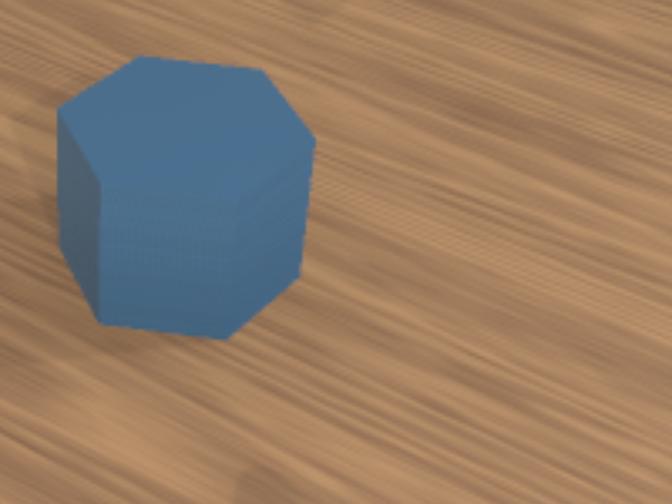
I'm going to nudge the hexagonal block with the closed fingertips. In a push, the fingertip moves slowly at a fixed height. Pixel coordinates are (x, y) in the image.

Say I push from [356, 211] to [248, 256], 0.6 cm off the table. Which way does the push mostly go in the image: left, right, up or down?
left

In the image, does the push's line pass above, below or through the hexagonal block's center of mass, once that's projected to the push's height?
Below it

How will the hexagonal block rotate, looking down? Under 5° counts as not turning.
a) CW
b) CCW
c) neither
a
